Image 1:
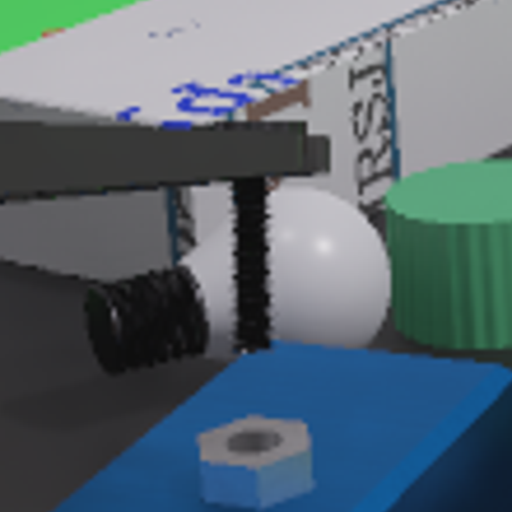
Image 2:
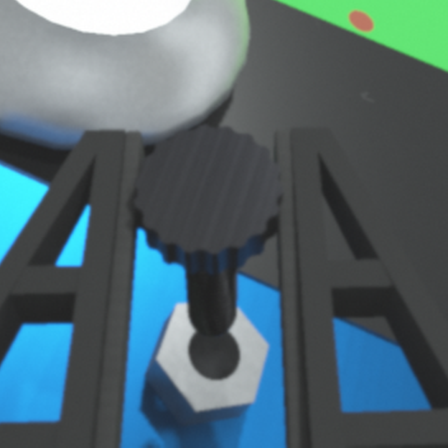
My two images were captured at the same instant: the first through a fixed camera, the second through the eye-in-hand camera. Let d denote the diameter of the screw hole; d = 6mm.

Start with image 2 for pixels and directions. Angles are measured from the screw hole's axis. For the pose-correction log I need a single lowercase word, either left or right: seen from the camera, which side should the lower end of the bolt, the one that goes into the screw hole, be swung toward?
left
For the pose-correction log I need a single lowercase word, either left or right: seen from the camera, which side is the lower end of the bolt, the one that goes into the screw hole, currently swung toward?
right
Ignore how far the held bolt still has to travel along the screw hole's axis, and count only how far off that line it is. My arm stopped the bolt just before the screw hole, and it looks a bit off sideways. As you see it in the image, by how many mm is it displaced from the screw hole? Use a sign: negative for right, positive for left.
+3.2 mm
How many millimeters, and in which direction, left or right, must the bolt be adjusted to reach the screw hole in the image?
3.2 mm, right
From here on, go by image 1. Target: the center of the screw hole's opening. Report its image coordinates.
[253, 441]
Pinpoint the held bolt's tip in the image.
[253, 351]
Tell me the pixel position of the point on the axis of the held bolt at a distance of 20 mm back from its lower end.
[249, 157]
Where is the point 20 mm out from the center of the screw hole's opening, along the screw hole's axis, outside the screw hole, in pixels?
[237, 260]
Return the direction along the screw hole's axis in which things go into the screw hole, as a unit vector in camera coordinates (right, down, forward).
[0.06, 0.96, 0.29]
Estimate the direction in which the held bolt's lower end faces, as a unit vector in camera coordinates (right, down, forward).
[0.02, 1.00, -0.05]
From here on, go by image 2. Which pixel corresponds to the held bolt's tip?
[212, 314]
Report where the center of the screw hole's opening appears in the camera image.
[214, 352]
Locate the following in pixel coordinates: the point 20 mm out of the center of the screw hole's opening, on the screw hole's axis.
[285, 268]
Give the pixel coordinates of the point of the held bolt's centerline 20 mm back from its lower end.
[209, 208]
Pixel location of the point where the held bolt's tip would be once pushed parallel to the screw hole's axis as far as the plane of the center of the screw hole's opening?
[185, 348]
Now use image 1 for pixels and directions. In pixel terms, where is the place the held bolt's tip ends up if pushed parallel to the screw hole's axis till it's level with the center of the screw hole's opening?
[260, 428]
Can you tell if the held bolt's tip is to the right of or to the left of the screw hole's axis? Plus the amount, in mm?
right, 0.8 mm
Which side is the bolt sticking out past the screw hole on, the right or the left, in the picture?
right
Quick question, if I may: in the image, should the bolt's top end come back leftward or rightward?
It should come back 4° leftward.
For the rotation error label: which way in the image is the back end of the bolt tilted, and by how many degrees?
Right, 4°
